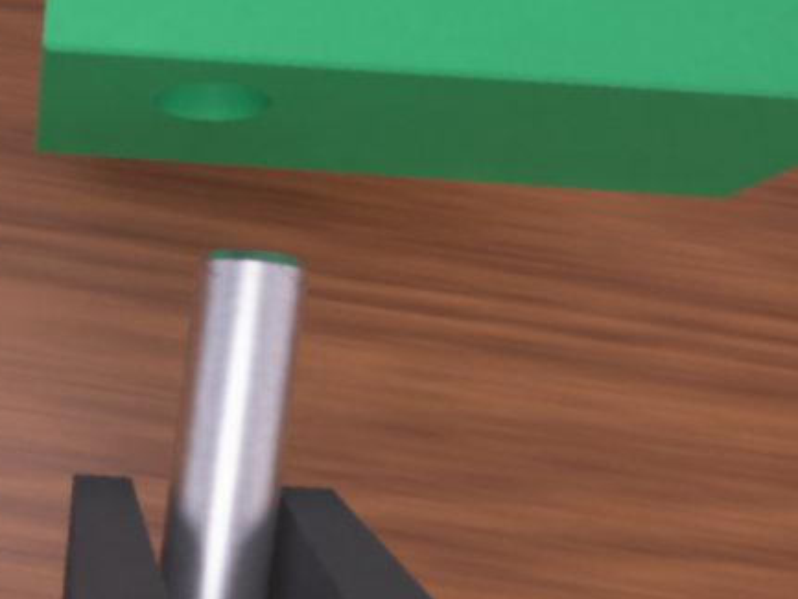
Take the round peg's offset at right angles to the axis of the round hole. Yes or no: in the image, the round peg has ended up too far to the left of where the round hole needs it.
No

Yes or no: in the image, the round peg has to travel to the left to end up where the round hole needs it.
Yes

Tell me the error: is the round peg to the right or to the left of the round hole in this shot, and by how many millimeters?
To the right, 4.3 millimeters

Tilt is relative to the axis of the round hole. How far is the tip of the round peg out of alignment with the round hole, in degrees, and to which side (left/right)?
2 degrees, right

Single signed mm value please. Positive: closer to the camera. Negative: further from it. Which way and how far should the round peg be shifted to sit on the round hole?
4.5

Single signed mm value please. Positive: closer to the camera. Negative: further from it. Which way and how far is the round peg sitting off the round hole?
-4.5

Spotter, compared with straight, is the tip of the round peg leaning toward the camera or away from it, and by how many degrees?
Toward the camera, 4°

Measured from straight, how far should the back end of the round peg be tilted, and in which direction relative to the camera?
4°, toward the camera
